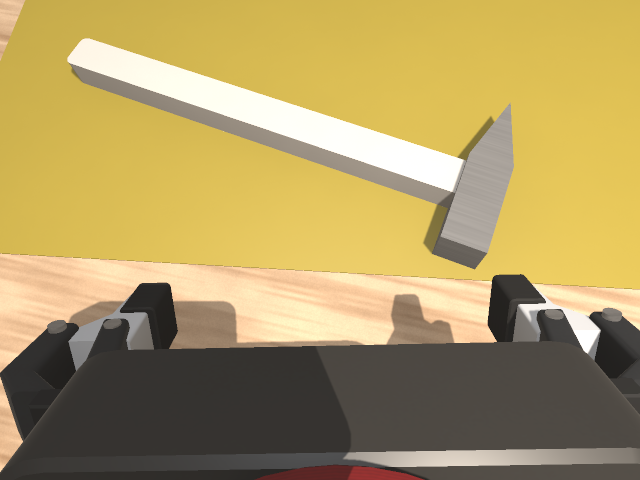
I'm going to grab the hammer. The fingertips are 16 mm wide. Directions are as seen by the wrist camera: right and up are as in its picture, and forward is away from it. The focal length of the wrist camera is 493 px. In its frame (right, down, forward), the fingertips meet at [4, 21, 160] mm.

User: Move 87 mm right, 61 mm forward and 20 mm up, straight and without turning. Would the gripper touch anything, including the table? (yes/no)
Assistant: no

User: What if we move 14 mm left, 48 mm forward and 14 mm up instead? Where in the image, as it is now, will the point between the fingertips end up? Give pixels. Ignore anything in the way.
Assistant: [295, 256]

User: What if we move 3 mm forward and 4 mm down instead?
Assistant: [330, 316]
